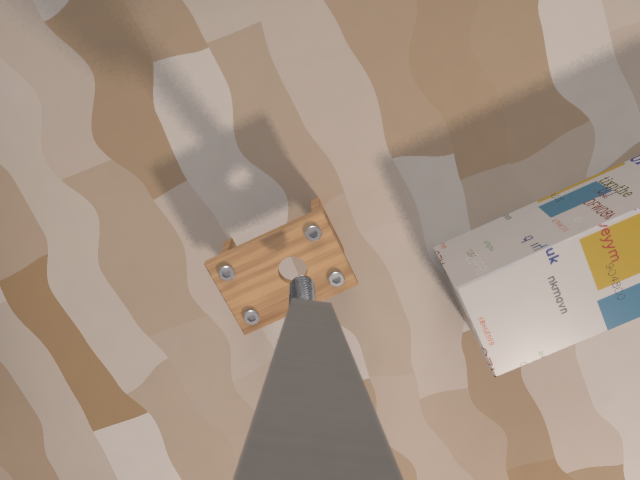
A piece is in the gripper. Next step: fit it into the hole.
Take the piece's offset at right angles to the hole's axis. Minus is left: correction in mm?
-3.1 mm
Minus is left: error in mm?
3.1 mm
